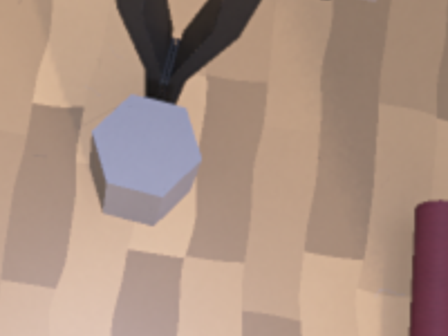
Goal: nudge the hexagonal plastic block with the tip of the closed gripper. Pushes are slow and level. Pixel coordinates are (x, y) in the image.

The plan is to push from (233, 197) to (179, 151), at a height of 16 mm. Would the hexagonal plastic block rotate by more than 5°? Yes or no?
Yes
